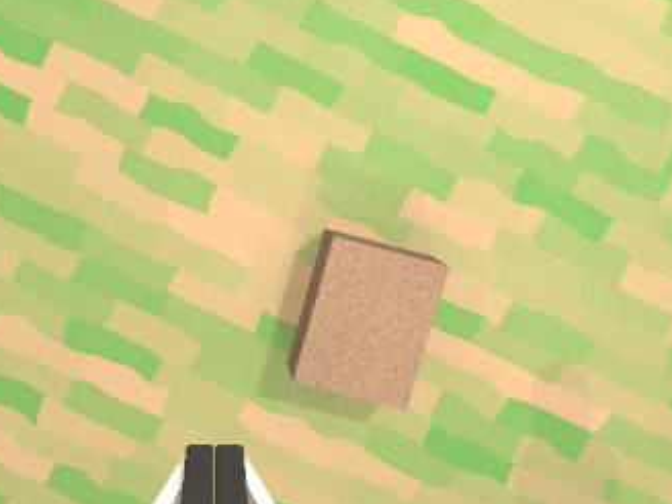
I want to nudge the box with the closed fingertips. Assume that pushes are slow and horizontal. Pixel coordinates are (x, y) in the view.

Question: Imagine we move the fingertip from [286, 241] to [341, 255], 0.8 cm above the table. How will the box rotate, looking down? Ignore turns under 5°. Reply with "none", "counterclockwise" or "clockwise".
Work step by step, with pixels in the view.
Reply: In the view, it goes mostly right.
The center of mass is at [364, 317].
The push's line passes above the center of mass.
Pushing right, above the center of mass, turns it clockwise.
Answer: clockwise
